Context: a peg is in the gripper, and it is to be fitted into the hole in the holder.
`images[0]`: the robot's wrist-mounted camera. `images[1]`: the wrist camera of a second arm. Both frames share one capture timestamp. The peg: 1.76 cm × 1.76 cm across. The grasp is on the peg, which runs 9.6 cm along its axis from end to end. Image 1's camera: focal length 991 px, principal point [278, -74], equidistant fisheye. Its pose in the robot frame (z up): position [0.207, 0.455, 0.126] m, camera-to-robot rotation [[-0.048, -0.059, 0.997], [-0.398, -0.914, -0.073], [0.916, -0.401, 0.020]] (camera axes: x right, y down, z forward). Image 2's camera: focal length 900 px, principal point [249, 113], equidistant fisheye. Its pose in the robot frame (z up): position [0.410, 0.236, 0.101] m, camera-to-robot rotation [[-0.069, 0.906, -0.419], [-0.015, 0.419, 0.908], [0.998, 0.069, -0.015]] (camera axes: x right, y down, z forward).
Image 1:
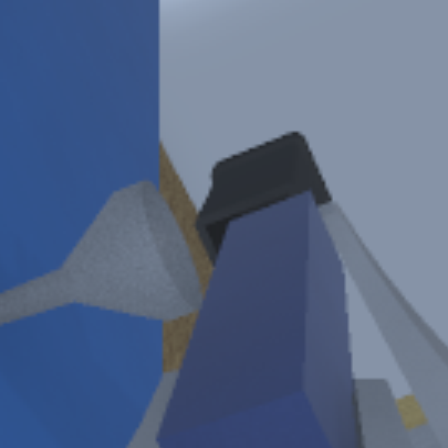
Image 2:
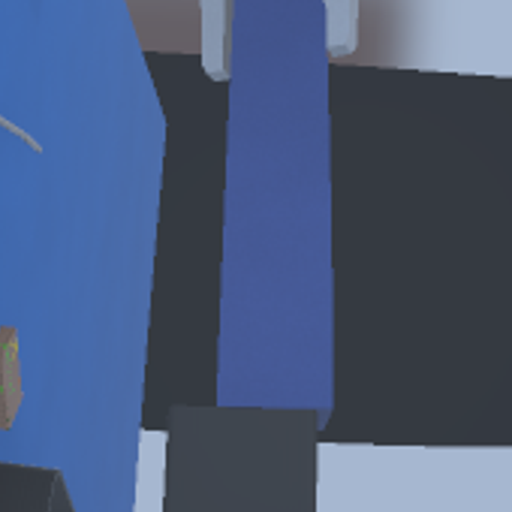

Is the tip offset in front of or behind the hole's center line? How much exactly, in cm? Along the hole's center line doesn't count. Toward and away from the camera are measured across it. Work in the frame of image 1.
0.20 cm in front
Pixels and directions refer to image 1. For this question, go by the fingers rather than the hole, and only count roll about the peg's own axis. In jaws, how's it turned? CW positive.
-25.1°
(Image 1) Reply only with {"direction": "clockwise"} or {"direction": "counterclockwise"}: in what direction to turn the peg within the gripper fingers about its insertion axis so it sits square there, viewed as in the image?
{"direction": "clockwise"}
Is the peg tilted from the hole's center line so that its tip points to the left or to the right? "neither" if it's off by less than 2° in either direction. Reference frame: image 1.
neither
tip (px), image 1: [286, 244]
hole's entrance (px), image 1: [263, 249]
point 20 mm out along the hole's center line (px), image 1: [258, 279]
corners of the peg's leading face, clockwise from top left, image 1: [229, 221], [309, 190], [343, 265], [263, 296]
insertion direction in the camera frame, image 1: [0.04, 0.03, 1.00]
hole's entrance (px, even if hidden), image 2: [242, 423]
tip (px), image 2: [272, 419]
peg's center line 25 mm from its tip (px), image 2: [275, 275]
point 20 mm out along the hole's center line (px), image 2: [245, 306]
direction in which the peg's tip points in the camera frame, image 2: [-0.03, 0.85, -0.52]
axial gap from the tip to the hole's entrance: 0.06 cm
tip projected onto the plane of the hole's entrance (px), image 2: [272, 423]
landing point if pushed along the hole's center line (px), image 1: [286, 243]
